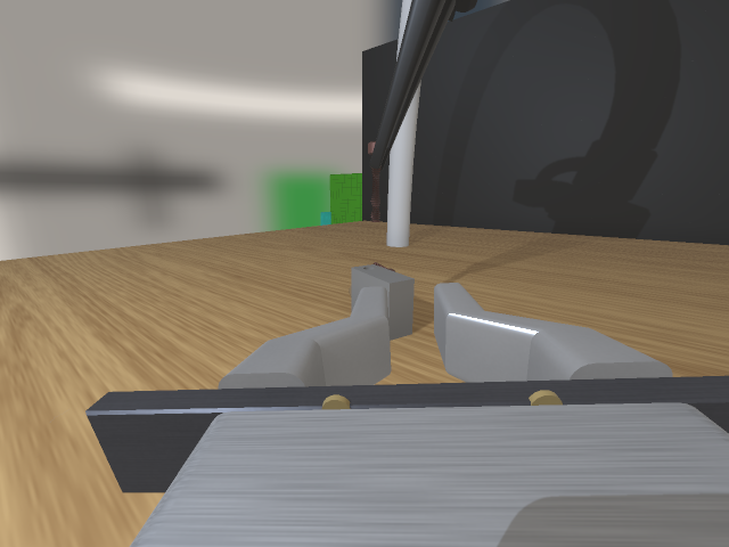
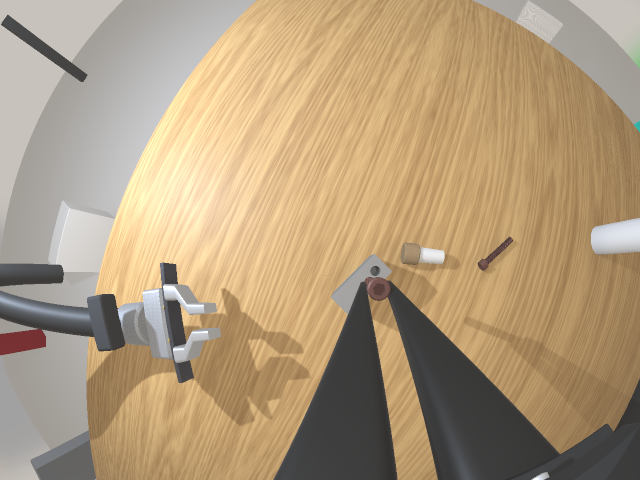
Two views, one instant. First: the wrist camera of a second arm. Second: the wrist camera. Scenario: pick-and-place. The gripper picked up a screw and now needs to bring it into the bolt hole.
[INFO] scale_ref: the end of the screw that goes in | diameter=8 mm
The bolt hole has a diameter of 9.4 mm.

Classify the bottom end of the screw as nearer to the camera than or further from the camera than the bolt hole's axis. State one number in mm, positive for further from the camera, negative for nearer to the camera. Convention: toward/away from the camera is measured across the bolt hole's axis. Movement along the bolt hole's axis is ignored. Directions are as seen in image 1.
-10.3
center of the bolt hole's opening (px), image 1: (369, 268)

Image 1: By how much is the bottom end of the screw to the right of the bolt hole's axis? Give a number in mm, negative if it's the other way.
+5.0

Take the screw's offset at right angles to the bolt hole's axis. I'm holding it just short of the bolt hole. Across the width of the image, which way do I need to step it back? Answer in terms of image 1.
To the left.
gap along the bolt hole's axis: 39.9 mm
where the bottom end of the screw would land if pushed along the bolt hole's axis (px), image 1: (375, 271)
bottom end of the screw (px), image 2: (369, 281)
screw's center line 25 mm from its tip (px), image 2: (372, 284)
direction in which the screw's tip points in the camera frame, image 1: [0.00, 0.97, 0.25]
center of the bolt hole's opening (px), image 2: (375, 271)
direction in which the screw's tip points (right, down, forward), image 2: [0.10, 0.10, 0.99]
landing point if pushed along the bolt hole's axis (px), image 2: (365, 278)
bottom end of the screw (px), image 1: (375, 221)

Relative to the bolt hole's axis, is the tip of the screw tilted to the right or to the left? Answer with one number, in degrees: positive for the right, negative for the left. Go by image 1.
0

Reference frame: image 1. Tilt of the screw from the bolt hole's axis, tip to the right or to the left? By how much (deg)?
0°
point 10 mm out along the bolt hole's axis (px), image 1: (369, 256)
